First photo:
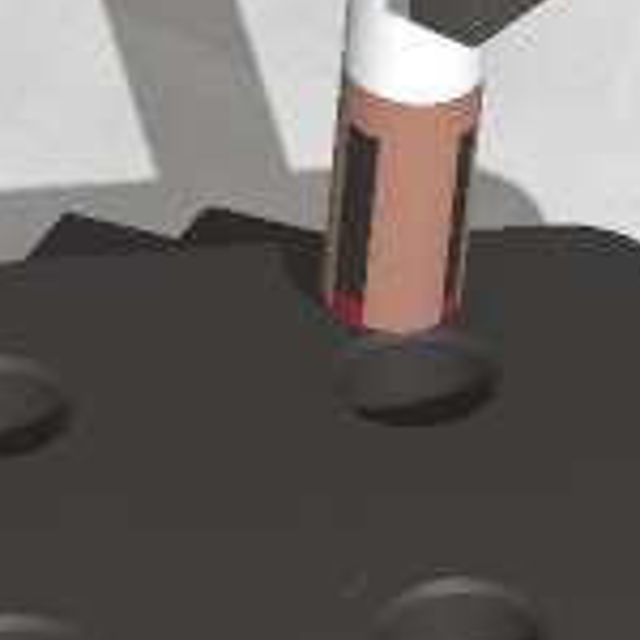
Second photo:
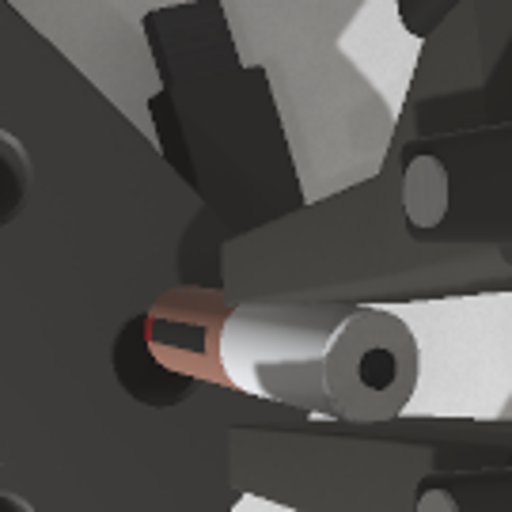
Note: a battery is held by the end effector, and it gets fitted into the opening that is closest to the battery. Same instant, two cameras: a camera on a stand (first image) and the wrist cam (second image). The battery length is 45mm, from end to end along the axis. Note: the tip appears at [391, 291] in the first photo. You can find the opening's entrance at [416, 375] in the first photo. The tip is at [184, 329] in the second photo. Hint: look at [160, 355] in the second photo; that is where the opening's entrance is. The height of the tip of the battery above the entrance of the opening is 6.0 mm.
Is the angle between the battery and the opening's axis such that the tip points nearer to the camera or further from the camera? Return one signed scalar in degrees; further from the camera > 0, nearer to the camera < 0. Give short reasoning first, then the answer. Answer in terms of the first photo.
If it were straight, the battery would be seen about 55° from end-on
It's seen about 51° from end-on
Its tail end leans 55 - 51 = 4° nearer to the camera, so its tip points further from the camera
So: 4

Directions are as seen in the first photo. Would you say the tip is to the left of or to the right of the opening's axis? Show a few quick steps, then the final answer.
Tip at [391, 291], opening at [416, 375]
Gap along the axis ≈ 6.0 mm
Pushed straight in, it lands at [392, 355]
Its miss has a component of 23.0 px to the left
Scale that way ≈ 13.3 px/mm
Offset = 23.0 / 13.3 = 1.7 mm
So: left

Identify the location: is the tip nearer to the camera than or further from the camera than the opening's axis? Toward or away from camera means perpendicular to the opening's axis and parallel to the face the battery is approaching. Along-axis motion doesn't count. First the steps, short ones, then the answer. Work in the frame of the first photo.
The first photo: tip at [391, 291], opening at [416, 375]
The second photo: tip at [184, 329], opening at [160, 355]
Let g be the gap along the axis, d the offset away from the first photo's camera, and s the offset to the right in the first photo
s ≈ -1.7 mm
In the first photo it looks 6.4 mm out along the axis: 0.81 g + 0.59 d = 6.4
In the second photo it looks -3.0 mm across the axis (down is positive): -0.62 d + 0.79 s = -3.0
Solving: g = 6.0 mm, d = 2.7 mm
So: further
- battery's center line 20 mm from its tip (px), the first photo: [411, 82]
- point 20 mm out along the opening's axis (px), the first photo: [410, 157]
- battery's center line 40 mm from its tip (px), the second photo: [351, 363]
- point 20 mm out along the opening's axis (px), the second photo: [225, 350]
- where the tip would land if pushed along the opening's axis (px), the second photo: [166, 331]
